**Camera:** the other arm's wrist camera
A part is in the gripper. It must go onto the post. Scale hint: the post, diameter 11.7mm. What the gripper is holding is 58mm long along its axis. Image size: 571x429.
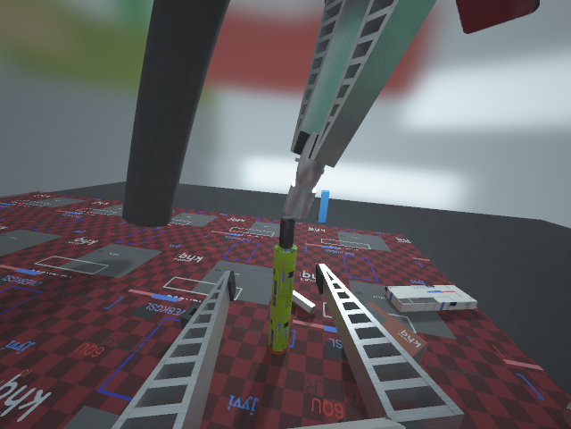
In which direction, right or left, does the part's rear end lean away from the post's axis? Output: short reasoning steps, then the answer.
Bottom at [295, 212]
30 mm back along its center line: [307, 176]
If it were straight, that would be at [298, 173]
The difference has a component of 8.7 px right
At about 1.39 px/mm, that's 8.7 / 1.39 = 6.3 mm
Its rear end leans asin(6.3 / 30) = 12° that way, so its bottom points left
=> right

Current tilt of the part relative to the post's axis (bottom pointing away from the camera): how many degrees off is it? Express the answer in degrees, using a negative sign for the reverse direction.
9

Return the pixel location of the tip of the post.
[288, 217]

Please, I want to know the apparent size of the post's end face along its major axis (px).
11 px

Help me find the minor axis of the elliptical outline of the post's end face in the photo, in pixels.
4 px

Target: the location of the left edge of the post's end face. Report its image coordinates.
[282, 217]

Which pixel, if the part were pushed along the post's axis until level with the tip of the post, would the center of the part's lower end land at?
[294, 218]
